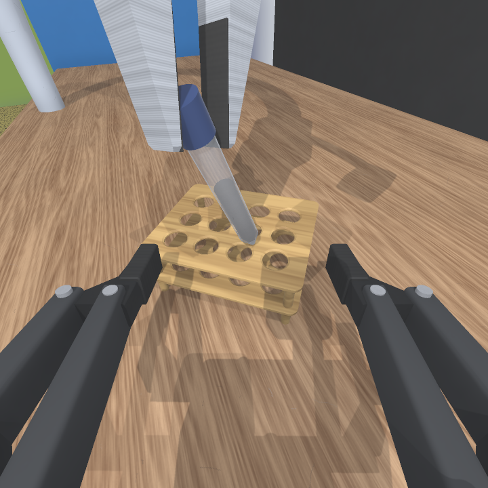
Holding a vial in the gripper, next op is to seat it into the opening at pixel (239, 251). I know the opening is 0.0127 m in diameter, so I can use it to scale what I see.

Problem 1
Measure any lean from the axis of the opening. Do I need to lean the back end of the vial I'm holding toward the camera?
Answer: No.
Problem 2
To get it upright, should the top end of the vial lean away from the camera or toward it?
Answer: away
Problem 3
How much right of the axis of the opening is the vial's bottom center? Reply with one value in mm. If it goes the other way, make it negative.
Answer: 7.0
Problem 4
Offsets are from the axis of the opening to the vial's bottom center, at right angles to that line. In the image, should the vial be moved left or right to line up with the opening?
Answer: Left
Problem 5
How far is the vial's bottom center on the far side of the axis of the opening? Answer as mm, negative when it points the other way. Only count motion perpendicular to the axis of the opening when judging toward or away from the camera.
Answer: 5.7
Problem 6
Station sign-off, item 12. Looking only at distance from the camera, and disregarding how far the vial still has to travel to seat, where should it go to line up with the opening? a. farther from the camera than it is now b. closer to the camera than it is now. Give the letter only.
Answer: b
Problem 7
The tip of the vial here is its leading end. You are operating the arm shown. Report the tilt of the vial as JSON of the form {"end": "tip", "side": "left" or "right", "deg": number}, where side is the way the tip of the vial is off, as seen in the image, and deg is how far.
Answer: {"end": "tip", "side": "right", "deg": 15}
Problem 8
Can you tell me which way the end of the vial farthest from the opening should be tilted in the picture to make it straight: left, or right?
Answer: Right
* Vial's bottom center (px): (252, 242)
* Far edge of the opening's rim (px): (239, 243)
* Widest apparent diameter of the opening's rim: 25 px
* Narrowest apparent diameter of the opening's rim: 18 px
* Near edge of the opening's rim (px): (239, 260)
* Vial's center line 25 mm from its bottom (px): (238, 215)
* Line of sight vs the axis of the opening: 45°
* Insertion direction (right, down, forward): [0.03, 0.72, 0.69]
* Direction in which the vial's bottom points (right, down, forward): [0.28, 0.48, 0.83]
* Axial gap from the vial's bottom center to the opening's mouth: 0.6 mm
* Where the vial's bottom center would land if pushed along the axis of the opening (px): (252, 243)
